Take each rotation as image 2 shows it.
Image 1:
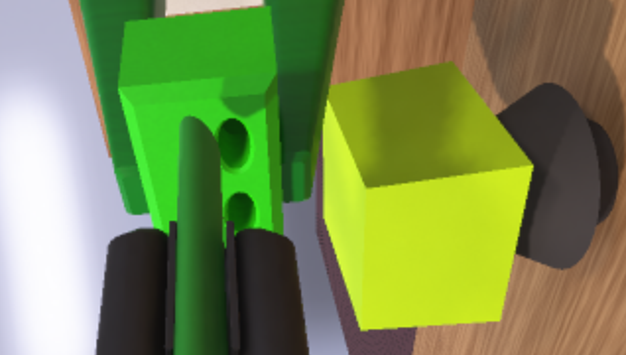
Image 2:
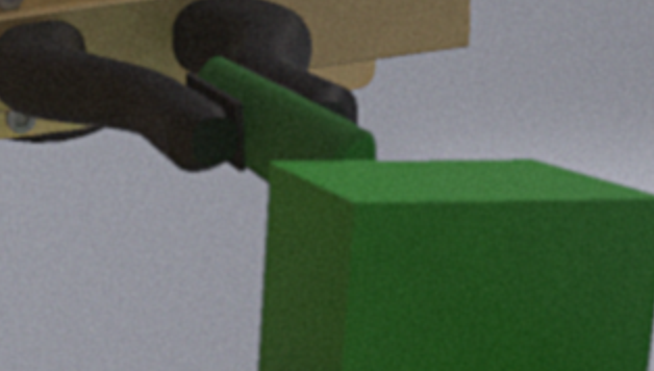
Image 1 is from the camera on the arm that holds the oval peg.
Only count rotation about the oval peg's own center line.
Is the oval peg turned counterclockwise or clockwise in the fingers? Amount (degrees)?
22.0° clockwise

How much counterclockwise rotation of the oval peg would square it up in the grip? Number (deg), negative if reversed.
+22.0
